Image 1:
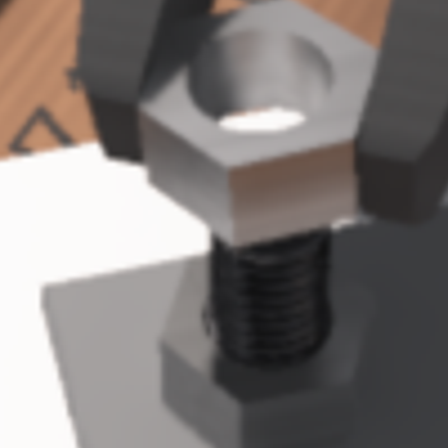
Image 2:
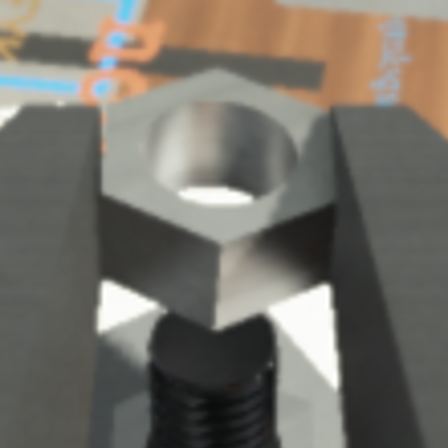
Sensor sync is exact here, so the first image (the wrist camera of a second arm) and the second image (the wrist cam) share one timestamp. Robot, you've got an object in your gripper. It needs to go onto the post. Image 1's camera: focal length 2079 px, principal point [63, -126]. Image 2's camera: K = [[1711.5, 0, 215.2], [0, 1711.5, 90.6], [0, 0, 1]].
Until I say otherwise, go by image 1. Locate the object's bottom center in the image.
[264, 159]
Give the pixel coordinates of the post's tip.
[269, 211]
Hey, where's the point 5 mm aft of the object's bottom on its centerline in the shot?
[261, 112]
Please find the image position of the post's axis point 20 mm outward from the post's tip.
[273, 25]
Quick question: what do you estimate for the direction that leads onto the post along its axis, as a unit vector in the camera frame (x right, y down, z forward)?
[0.05, 0.78, 0.62]
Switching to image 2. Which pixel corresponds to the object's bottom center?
[212, 239]
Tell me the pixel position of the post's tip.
[213, 338]
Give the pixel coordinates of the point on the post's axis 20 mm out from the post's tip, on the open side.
[213, 135]
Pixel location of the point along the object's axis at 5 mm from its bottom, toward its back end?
[216, 187]
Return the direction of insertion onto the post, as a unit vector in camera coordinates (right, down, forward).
[0.00, 0.77, 0.63]
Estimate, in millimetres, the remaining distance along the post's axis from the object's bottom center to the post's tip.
8.2 mm
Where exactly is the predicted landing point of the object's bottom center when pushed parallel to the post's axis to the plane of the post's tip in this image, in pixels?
[212, 316]
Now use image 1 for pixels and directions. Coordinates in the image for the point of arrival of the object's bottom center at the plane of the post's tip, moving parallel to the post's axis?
[263, 232]
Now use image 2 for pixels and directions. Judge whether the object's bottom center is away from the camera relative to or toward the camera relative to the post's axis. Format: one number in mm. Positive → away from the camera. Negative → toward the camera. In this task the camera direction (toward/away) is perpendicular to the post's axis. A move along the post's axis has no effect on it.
2.2
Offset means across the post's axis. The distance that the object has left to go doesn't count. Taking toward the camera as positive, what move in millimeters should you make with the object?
2.2 mm
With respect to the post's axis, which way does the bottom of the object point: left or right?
left
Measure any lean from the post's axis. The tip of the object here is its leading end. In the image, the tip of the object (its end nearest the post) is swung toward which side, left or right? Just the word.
left
